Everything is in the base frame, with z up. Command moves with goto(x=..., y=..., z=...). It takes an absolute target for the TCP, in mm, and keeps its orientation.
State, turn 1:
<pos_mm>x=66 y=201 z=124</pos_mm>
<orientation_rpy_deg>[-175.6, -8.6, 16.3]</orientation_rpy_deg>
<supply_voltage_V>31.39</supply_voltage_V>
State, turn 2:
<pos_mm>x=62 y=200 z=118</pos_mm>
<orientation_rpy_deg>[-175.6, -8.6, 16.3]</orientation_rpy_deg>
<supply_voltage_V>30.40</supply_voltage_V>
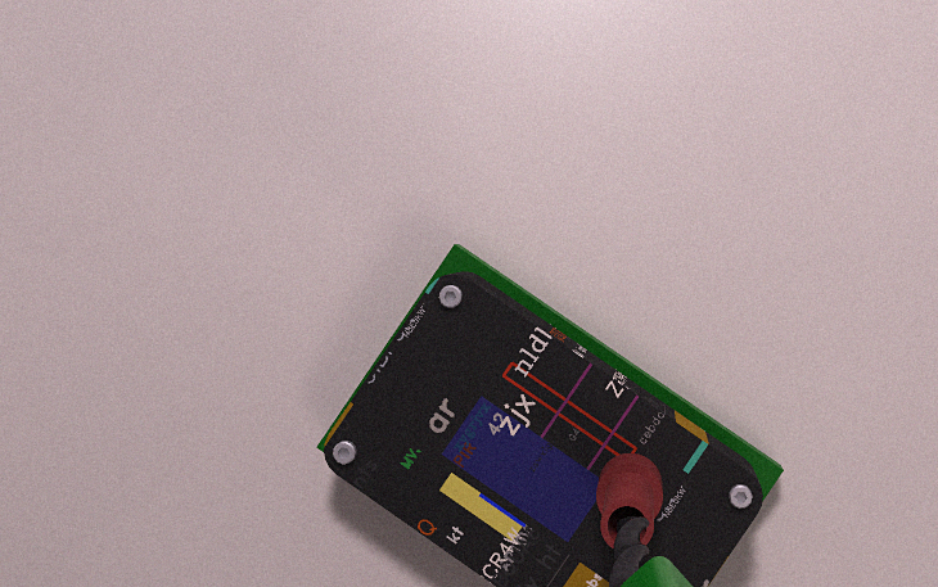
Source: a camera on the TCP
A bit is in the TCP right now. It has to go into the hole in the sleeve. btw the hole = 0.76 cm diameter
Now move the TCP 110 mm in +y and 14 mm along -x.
goto(x=48, y=310, z=118)
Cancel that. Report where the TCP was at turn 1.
x=66 y=201 z=124
